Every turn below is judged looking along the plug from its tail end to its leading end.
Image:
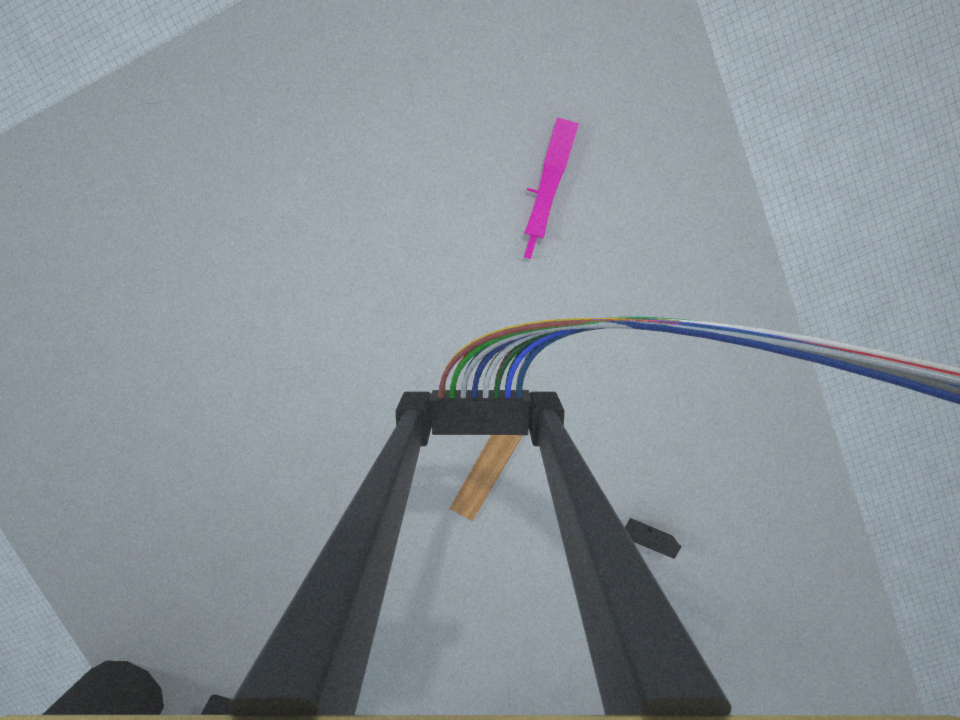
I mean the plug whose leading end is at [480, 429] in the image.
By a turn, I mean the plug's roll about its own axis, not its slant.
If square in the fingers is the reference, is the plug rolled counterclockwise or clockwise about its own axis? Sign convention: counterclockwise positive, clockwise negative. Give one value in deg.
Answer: -2
